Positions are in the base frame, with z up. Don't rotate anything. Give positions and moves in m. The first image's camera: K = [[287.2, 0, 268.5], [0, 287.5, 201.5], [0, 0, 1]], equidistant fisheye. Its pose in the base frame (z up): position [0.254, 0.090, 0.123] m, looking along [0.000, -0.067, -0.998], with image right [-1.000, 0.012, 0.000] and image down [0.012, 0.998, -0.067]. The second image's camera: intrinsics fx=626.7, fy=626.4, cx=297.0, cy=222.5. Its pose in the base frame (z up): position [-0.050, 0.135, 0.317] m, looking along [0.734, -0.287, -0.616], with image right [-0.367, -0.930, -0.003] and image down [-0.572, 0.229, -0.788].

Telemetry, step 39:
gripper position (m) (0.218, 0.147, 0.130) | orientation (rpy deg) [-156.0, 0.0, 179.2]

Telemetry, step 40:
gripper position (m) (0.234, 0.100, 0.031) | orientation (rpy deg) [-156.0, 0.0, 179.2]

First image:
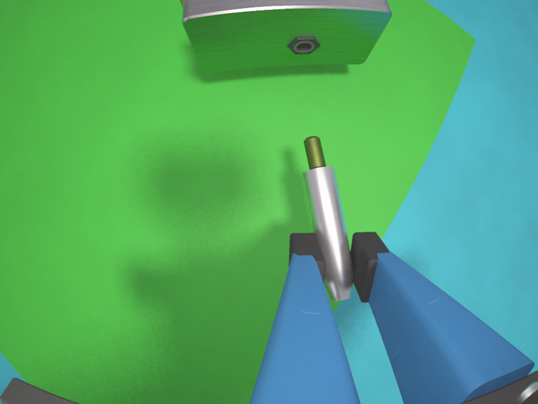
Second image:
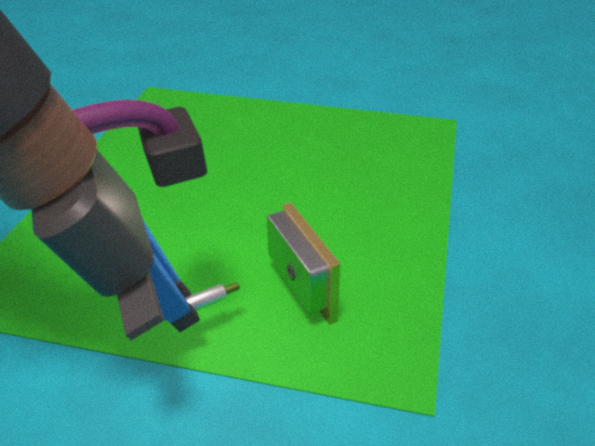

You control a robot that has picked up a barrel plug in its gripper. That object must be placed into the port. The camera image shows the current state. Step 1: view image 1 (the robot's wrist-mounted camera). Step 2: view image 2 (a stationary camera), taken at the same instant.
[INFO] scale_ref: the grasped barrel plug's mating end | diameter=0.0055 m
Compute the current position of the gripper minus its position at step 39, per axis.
(0.016, -0.047, -0.099)
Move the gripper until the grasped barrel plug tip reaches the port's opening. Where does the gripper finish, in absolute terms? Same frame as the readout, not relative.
(0.234, 0.064, 0.030)
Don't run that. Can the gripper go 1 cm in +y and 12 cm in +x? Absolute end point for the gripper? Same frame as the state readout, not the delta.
(0.354, 0.110, 0.031)
